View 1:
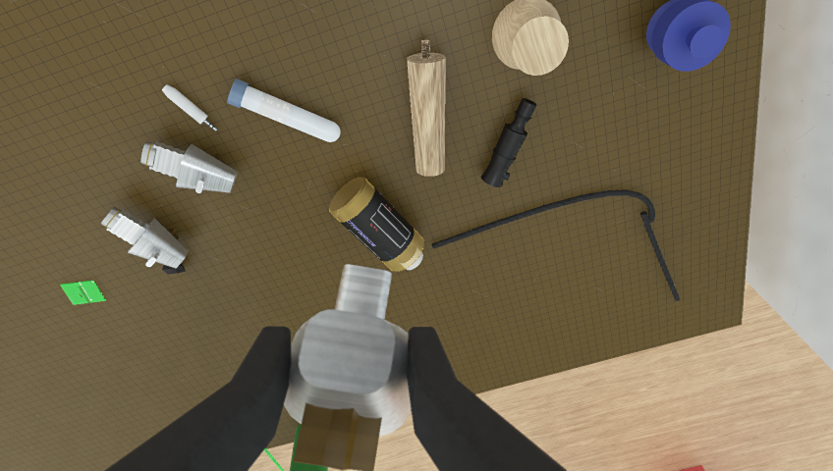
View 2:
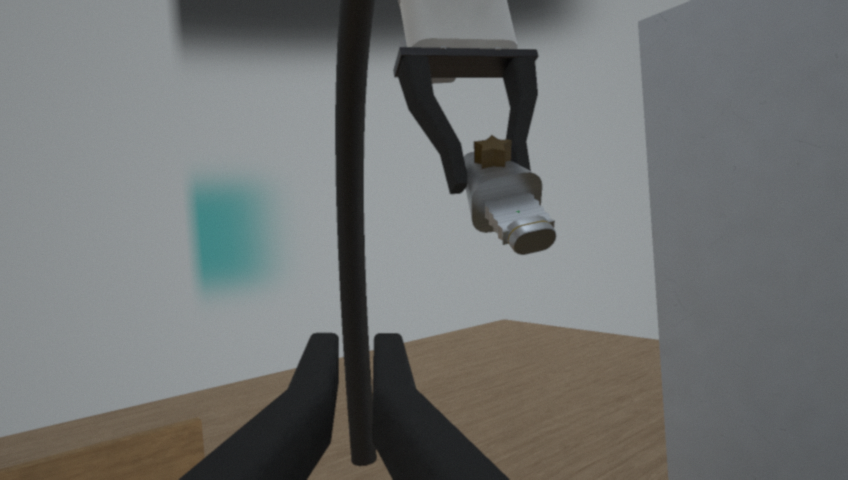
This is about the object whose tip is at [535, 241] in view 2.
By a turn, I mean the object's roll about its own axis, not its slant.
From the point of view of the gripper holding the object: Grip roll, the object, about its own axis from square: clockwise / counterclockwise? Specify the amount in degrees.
Clockwise, 9°

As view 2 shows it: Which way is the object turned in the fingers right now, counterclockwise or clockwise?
Counterclockwise

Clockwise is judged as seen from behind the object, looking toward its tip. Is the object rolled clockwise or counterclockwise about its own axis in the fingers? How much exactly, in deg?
Clockwise, 9°

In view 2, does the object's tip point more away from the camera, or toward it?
Toward
